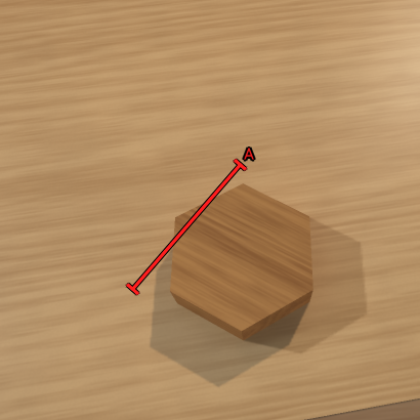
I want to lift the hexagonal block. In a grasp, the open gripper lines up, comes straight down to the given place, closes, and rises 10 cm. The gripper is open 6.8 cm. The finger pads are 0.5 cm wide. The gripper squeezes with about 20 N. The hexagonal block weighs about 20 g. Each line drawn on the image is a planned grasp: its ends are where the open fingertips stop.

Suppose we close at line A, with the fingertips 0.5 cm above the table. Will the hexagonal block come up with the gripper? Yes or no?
No
